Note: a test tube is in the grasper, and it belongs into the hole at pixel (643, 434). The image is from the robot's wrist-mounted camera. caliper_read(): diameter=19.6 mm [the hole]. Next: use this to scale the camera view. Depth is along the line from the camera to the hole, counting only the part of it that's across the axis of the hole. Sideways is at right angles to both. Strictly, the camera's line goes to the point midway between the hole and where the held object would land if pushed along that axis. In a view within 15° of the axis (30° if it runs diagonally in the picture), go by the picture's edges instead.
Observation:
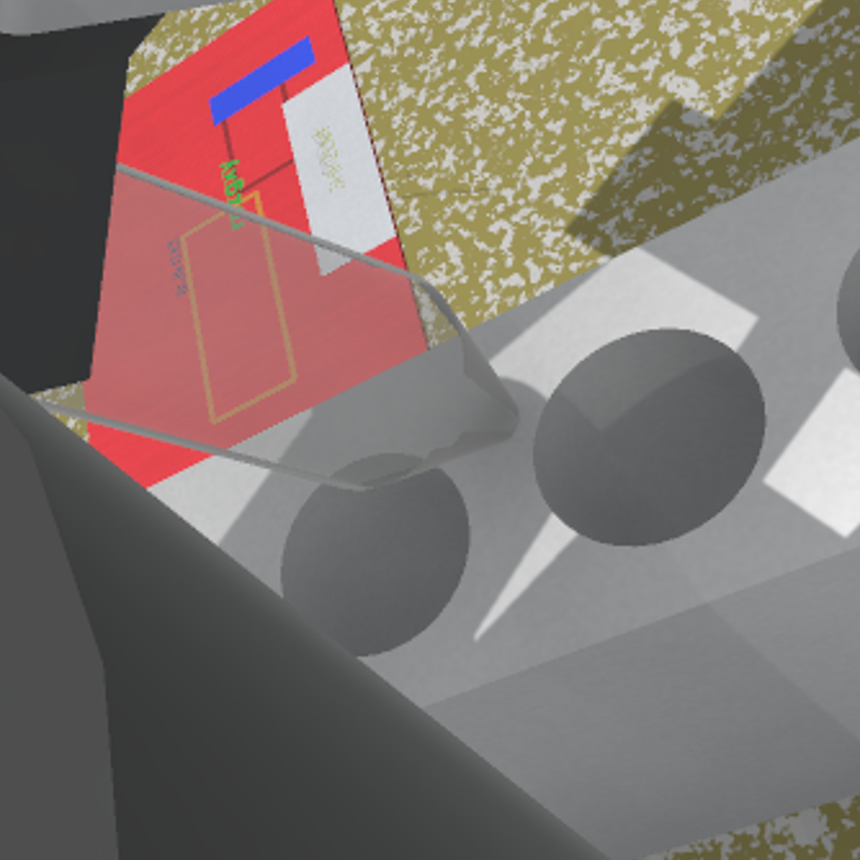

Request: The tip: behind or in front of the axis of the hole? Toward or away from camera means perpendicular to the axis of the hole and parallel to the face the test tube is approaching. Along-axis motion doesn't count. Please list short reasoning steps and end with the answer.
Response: Tip at [496, 418], hole at [643, 434]
Gap along the axis ≈ 0.7 mm
Pushed straight in, it lands at [500, 421]
Its miss has a component of 114.4 px away from the viewer
Scale that way ≈ 9.84 px/mm
Offset = 114.4 / 9.84 = 11.6 mm
Answer: behind
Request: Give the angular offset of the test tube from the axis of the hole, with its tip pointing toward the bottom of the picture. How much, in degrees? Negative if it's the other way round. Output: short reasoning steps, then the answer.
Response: Tip at [496, 418]
30 mm back along its center line: [259, 343]
If it were straight, that would be at [300, 263]
The difference has a component of 87.2 px toward the bottom of the picture
At about 12.69 px/mm, that's 87.2 / 12.69 = 6.9 mm
Its tail end leans asin(6.9 / 30) = 13° that way, so its tip points toward the top of the picture
Answer: -13
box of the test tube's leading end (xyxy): [473, 392, 518, 444]
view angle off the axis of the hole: 36°
